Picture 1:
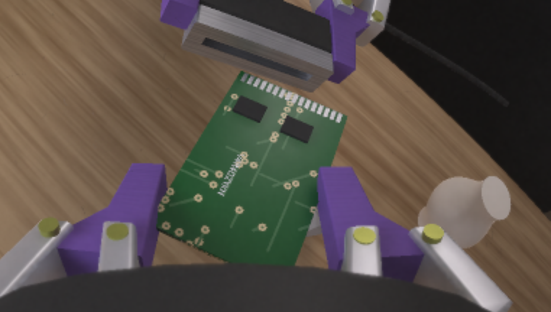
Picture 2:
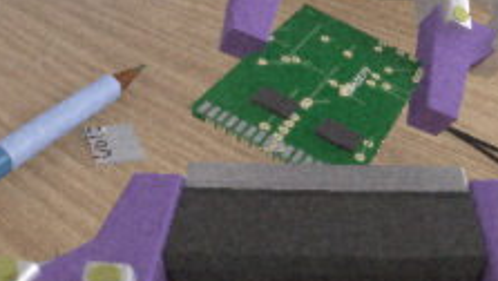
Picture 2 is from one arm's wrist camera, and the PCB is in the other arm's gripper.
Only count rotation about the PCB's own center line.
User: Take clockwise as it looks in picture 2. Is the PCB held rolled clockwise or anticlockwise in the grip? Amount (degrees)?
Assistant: anticlockwise, 9°
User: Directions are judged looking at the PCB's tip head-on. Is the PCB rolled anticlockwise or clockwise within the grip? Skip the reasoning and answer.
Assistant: anticlockwise
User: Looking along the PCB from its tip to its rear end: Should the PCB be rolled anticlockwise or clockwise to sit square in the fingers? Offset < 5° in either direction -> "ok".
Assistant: clockwise
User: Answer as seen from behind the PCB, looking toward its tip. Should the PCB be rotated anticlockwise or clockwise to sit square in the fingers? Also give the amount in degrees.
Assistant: anticlockwise, 9°
